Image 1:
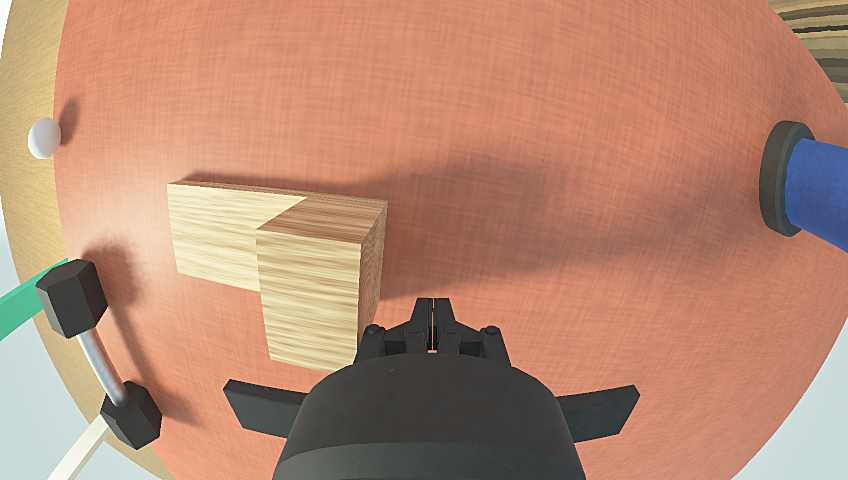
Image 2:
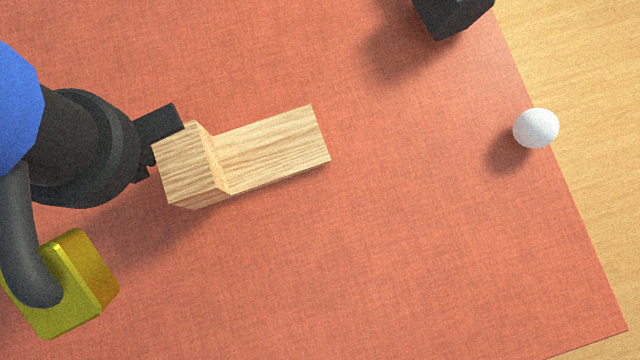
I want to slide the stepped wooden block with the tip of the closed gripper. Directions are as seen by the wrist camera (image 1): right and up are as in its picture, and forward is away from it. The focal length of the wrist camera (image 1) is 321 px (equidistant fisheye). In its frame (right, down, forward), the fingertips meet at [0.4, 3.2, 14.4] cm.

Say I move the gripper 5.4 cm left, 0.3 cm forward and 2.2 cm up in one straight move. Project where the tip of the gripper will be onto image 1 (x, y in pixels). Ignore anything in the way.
[318, 260]

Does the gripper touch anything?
Yes
